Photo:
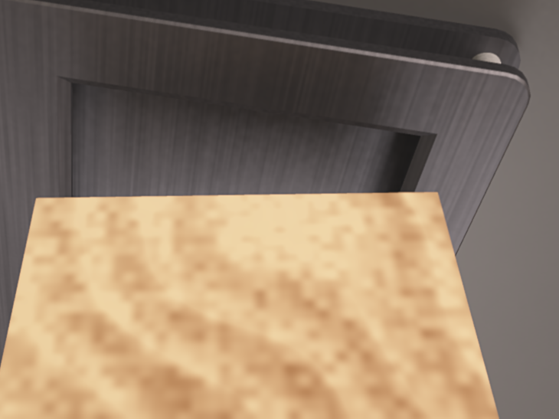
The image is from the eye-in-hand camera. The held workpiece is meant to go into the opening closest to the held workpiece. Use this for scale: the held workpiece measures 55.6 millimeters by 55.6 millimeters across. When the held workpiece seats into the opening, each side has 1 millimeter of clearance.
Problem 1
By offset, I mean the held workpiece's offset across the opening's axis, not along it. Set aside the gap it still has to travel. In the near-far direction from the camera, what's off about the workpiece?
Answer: It's too near the camera.
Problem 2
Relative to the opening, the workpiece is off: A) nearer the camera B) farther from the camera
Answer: A
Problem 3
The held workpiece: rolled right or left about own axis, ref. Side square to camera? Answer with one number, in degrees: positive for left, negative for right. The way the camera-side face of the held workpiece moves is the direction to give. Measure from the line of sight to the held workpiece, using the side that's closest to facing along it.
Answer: -1
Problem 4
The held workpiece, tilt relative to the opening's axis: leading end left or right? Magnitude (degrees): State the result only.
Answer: 6° left
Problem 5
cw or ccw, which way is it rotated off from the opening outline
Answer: ccw
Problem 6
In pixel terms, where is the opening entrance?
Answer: [224, 231]
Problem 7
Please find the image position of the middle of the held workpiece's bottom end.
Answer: [236, 311]
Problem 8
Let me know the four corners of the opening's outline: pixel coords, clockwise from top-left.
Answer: [68, 87], [421, 141], [344, 343], [70, 302]
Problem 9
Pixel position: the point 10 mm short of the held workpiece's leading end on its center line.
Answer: [238, 365]
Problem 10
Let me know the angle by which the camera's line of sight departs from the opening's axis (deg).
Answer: 48
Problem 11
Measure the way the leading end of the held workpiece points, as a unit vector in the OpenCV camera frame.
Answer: [-0.01, -0.68, 0.73]
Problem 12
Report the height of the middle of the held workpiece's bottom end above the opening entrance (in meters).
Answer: 0.021
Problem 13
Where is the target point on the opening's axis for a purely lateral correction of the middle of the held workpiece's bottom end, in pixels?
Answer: [212, 327]
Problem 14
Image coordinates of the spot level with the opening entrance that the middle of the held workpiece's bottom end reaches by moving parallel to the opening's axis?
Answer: [246, 215]
